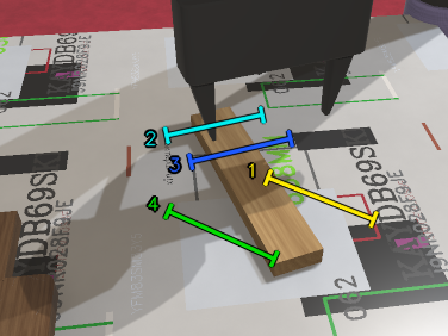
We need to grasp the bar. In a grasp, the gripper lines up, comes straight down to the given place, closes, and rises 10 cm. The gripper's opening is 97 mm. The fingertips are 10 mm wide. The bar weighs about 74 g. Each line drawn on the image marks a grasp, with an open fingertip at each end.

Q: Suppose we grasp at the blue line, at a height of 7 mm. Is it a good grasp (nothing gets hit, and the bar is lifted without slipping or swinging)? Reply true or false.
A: true
